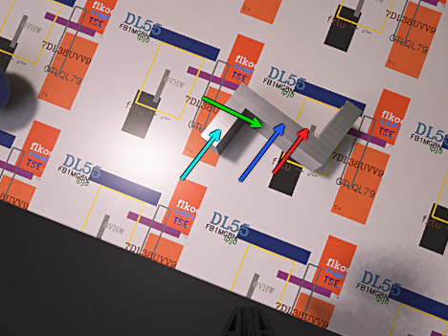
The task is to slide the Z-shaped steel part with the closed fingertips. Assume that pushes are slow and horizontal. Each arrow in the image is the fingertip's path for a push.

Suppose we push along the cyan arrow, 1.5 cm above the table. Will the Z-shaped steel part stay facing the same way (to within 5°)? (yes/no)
no

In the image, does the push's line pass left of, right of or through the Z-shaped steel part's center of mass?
Left of it

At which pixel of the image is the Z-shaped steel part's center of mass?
(279, 130)
